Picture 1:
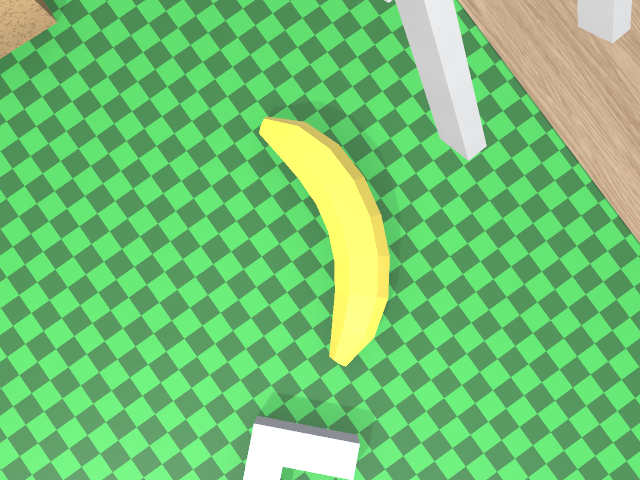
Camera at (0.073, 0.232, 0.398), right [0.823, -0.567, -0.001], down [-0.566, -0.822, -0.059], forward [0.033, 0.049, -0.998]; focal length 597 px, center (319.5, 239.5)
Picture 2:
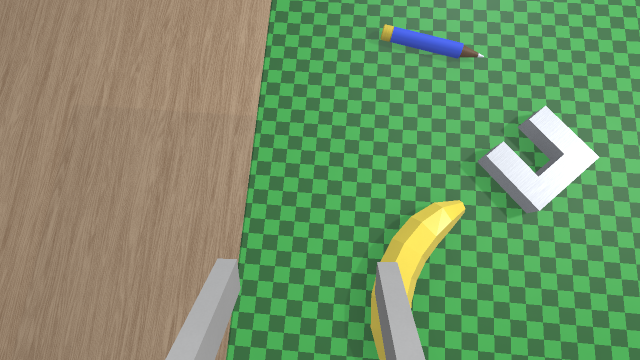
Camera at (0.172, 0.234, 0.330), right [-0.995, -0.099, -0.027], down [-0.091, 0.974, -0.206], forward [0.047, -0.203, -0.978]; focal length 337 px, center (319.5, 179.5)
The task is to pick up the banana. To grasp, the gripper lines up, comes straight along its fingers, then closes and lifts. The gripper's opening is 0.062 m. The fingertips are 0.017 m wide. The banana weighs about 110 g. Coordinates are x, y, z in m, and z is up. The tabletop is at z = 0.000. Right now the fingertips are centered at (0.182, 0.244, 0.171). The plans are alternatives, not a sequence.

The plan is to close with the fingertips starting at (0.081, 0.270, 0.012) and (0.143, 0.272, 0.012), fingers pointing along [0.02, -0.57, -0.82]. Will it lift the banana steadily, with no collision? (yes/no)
yes

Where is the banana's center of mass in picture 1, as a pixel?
(341, 227)

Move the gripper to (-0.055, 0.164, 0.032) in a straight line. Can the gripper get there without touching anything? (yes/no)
yes
